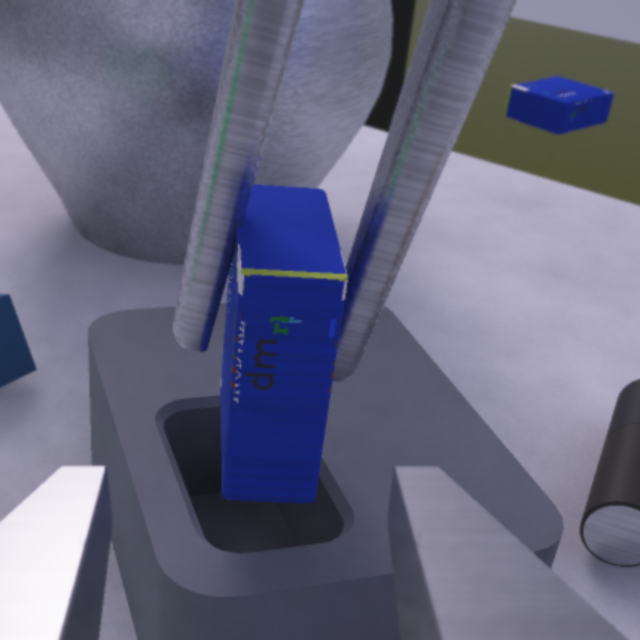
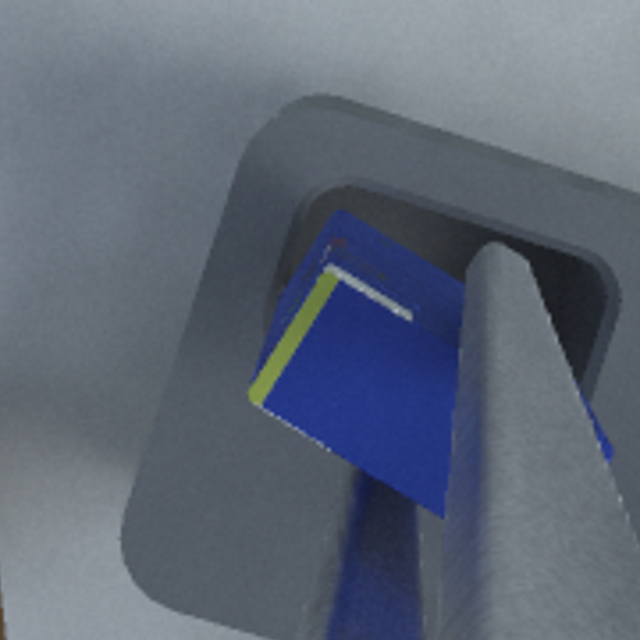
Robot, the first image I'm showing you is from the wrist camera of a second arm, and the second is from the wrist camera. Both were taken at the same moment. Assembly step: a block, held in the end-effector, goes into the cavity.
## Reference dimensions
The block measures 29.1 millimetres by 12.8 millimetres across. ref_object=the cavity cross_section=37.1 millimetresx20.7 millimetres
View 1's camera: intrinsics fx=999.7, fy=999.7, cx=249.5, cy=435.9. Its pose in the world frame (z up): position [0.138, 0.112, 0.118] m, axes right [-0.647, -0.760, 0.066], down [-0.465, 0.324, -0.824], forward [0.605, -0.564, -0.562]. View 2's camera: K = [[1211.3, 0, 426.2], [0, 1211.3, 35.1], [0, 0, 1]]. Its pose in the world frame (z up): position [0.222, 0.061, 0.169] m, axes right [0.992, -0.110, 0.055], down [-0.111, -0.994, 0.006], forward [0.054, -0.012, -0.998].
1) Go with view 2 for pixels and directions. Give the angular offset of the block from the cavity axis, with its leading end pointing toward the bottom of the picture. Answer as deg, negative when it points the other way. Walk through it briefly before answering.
Leading end at (417, 323)
30 mm back along its center line: (430, 409)
If it were straight, that would be at (434, 407)
The difference has a component of 1.9 px toward the bottom of the picture
At about 11.58 px/mm, that's 1.9 / 11.58 = 0.2 mm
Its tail end leans asin(0.2 / 30) = 0° that way
Answer: 0
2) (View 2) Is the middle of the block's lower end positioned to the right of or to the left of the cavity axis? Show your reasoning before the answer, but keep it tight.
Leading end at (417, 323), cavity at (443, 309)
Gap along the axis ≈ 6.3 mm
Pushed straight in, it lands at (415, 309)
Its miss has a component of 28.0 px to the left
Scale that way ≈ 8.6 px/mm
Offset = 28.0 / 8.6 = 3.3 mm
Answer: left
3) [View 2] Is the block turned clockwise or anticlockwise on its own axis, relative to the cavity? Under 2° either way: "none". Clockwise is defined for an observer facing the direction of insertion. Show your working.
Across its leading end, its midline runs from (306, 254) to (528, 391)
Matched to the cavity, that would run from (292, 283) to (541, 362)
So it's rolled about 14° clockwise
Answer: clockwise
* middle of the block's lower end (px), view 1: (264, 440)
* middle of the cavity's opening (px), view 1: (248, 463)
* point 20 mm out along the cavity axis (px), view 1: (258, 349)
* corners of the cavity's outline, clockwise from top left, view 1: (157, 405), (277, 394), (355, 531), (213, 551)
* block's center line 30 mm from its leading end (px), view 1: (284, 252)
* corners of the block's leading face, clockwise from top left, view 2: (337, 205), (558, 342), (498, 439), (275, 303)
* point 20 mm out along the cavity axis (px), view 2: (457, 355)
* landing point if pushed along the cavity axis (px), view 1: (261, 474)
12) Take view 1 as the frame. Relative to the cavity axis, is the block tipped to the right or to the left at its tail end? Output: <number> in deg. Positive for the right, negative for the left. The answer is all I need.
1
